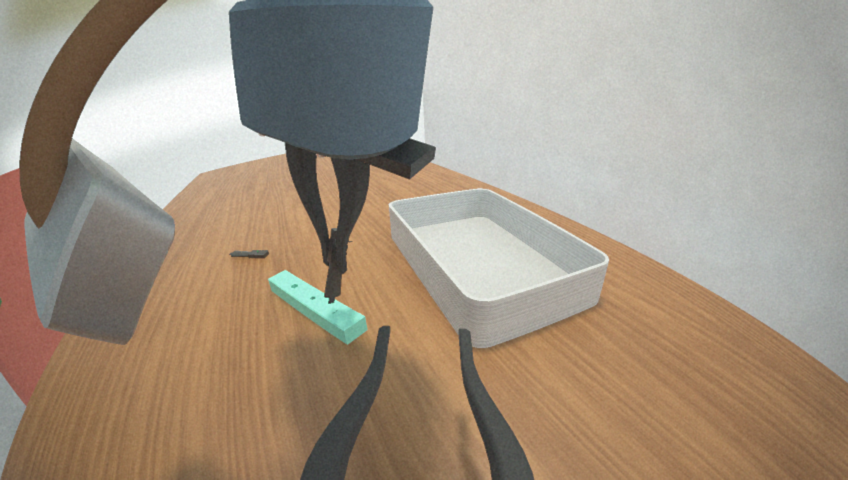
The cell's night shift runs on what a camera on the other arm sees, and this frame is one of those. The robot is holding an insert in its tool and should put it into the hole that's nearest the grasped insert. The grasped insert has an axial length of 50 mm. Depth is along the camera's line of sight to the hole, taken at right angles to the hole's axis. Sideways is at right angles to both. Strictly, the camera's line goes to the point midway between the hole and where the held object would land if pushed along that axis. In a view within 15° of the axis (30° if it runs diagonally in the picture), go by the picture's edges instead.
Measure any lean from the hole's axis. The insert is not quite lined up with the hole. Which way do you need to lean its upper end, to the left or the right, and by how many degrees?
To the left, 16°

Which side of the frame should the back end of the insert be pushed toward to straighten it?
Left

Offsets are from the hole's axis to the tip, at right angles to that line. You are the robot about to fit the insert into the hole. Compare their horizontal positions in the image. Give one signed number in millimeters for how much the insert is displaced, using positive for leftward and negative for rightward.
+1 mm

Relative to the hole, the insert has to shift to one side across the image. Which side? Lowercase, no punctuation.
right

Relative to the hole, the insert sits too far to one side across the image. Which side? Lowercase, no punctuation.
left
